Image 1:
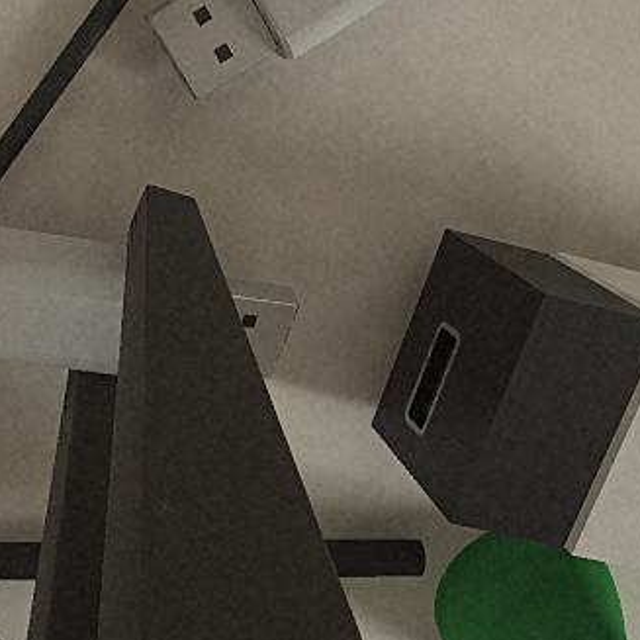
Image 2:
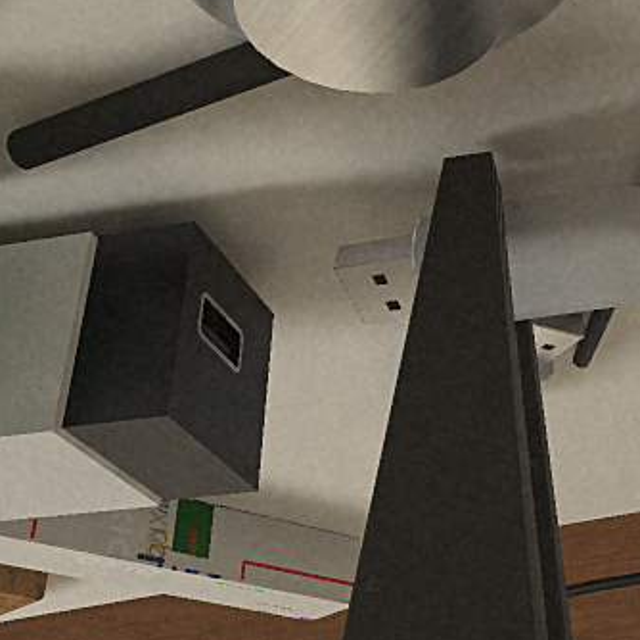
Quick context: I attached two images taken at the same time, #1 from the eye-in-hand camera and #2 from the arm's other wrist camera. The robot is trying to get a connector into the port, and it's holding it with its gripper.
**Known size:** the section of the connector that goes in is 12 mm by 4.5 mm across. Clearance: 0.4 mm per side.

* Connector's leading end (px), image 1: (281, 333)
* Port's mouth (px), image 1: (432, 378)
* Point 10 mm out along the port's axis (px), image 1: (359, 361)
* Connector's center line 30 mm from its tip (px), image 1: (55, 301)
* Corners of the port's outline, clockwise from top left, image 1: (442, 325), (458, 339), (422, 431), (407, 414)
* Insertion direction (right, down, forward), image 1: [0.97, 0.22, 0.14]
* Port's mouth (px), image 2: (221, 333)
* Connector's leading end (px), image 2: (351, 286)
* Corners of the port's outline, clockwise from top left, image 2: (204, 296), (241, 335), (237, 368), (199, 330)
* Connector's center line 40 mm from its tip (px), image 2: (632, 243)
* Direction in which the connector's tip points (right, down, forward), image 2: [-0.94, 0.18, 0.29]
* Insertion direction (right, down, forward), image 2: [-0.96, 0.15, 0.22]
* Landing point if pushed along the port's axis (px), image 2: (224, 303)
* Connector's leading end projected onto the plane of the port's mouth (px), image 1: (418, 365)

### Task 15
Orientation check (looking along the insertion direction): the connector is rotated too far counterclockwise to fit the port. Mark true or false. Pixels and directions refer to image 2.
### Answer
False

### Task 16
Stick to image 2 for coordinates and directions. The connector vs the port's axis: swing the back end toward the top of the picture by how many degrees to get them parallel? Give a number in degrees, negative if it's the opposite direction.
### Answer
-1

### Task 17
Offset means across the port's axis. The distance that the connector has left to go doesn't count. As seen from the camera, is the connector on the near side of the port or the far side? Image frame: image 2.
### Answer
far

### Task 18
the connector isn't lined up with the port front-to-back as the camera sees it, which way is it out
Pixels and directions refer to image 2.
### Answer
back, away from the camera

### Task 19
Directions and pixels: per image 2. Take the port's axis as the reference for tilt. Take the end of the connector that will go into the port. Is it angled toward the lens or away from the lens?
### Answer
Away from the lens
